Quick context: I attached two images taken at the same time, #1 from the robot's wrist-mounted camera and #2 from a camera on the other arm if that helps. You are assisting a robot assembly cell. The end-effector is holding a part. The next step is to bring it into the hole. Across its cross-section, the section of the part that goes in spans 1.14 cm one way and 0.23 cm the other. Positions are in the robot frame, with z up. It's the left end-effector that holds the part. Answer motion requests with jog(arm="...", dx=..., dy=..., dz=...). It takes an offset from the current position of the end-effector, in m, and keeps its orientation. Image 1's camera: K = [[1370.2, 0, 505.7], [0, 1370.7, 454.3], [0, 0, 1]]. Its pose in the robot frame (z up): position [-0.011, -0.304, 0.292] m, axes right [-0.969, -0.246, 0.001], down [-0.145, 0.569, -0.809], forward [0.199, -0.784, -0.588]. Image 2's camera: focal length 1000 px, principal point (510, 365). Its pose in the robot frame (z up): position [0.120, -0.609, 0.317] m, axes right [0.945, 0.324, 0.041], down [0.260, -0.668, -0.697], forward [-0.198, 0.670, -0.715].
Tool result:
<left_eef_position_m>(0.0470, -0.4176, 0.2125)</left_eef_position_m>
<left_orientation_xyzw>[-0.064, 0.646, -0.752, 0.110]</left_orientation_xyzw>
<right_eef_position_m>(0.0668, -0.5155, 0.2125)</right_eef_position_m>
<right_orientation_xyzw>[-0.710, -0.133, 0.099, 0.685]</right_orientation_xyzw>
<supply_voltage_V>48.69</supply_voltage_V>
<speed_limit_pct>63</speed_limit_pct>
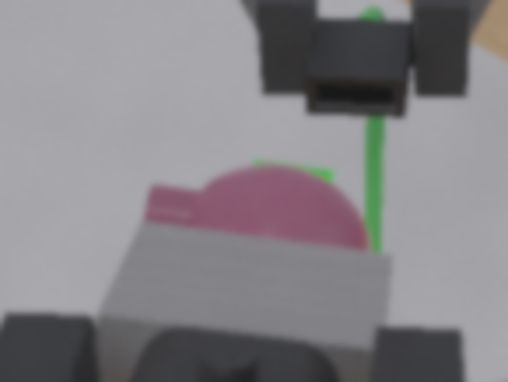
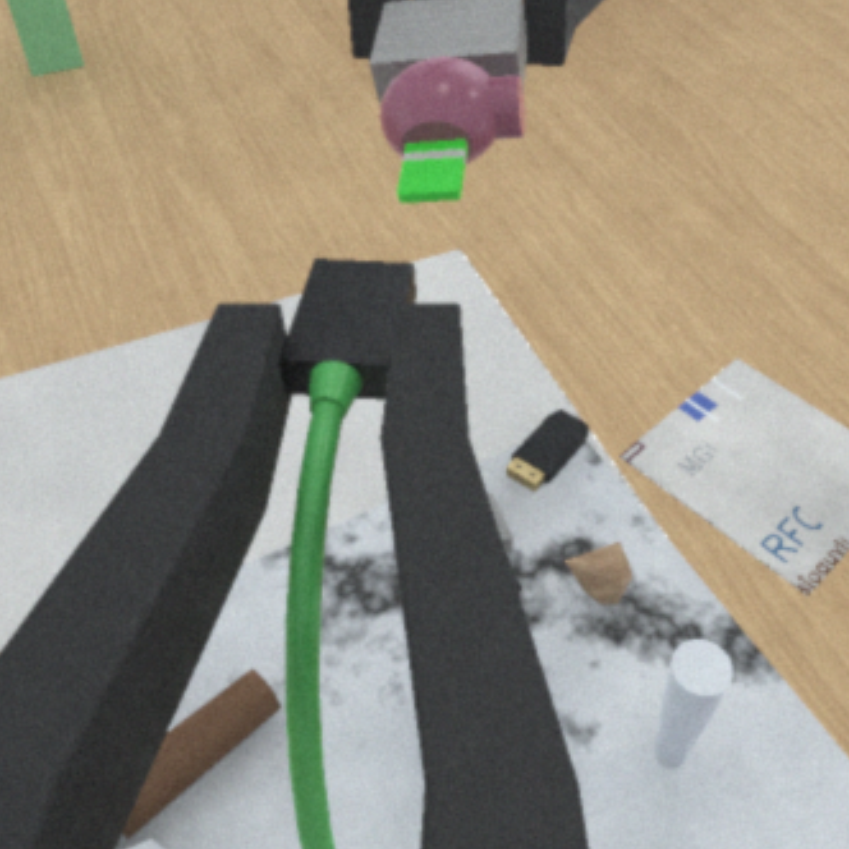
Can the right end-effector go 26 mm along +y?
jog(arm="right", dx=0.0000, dy=0.0260, dz=0.0000)
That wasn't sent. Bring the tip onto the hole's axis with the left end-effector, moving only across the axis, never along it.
jog(arm="left", dx=-0.0065, dy=-0.0017, dz=0.0006)
